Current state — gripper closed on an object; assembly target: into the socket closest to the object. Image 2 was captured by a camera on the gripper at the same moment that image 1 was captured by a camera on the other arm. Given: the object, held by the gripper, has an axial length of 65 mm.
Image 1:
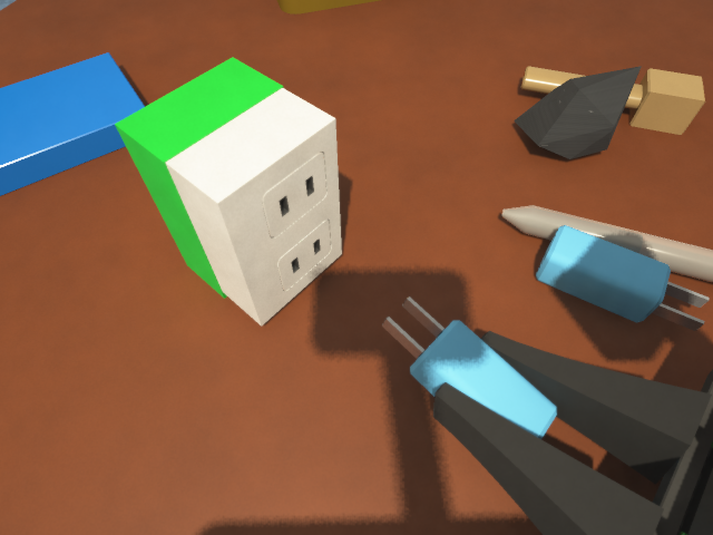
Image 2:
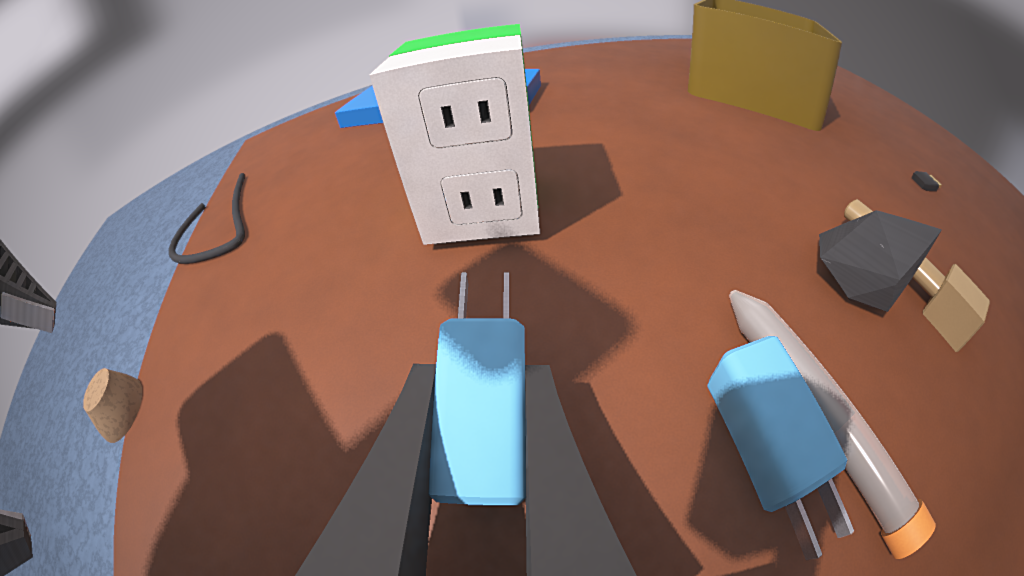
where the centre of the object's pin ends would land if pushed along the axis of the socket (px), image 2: (491, 195)

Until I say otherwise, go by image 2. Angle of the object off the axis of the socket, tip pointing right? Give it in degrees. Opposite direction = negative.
-1
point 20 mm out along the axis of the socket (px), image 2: (479, 230)
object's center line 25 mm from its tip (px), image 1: (445, 356)
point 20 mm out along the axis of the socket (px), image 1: (341, 282)
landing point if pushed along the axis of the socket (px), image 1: (312, 249)
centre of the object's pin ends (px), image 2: (485, 277)
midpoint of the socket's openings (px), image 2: (482, 198)
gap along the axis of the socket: 44.2 mm

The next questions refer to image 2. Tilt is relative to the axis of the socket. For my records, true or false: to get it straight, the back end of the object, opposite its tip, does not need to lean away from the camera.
True

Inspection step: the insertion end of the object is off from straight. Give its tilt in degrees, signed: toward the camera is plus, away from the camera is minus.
11°
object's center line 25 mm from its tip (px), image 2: (482, 354)

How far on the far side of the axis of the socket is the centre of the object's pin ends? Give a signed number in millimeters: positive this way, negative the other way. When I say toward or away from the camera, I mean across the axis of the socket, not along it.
-1.7

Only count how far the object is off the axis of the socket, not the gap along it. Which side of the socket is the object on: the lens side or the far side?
the lens side
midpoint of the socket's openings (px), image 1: (306, 255)

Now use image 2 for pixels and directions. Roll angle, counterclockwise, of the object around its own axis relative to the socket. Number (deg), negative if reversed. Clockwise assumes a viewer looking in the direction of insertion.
-6

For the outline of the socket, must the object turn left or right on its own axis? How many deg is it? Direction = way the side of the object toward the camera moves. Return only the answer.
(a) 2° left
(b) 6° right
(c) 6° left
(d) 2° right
c
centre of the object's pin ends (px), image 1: (395, 310)
